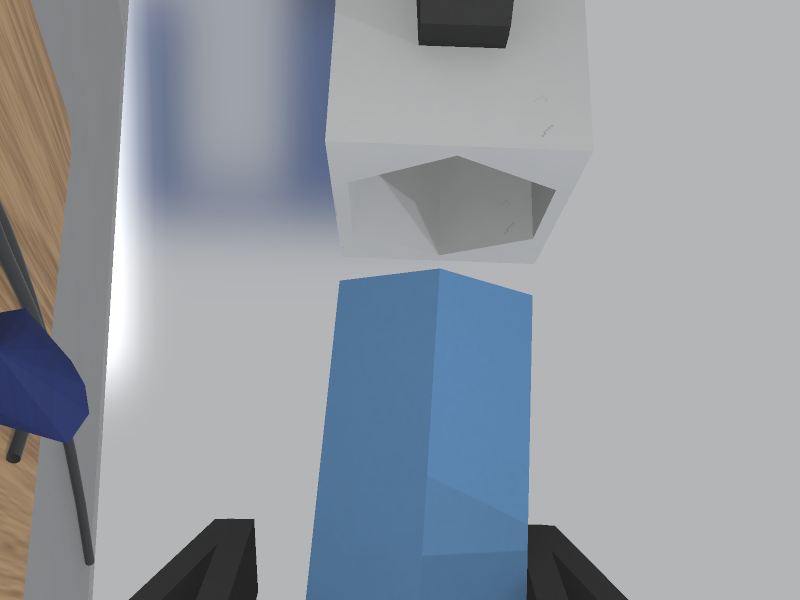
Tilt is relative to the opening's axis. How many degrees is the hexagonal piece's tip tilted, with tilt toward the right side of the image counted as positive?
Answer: 2°
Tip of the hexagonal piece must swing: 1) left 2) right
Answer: 1
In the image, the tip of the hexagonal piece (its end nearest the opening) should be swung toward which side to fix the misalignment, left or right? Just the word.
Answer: left
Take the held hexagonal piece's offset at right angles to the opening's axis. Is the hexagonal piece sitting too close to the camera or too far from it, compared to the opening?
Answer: Too close
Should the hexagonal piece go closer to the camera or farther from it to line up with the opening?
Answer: Farther
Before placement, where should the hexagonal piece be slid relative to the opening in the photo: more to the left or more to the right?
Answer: It should be slid more to the right.
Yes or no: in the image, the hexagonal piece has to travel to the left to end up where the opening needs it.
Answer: No
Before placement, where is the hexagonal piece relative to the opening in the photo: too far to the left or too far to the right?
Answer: It's too far to the left.
